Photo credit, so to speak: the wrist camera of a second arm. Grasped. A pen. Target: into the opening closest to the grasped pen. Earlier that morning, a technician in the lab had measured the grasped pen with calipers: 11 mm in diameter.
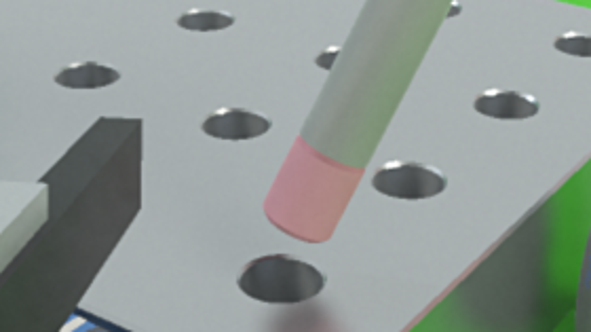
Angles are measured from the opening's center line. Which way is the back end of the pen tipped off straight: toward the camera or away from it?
The back end is tipped away from the camera.

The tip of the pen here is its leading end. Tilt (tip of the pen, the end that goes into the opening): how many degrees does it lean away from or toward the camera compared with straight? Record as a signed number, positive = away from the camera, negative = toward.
-9°

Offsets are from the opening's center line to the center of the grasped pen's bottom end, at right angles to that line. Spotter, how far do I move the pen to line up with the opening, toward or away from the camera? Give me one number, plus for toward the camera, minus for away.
+1.2 mm

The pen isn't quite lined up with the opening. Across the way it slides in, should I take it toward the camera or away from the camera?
toward

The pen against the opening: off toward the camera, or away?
away

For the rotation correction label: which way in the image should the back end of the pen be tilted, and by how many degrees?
Left, 25°

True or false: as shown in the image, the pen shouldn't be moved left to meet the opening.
False
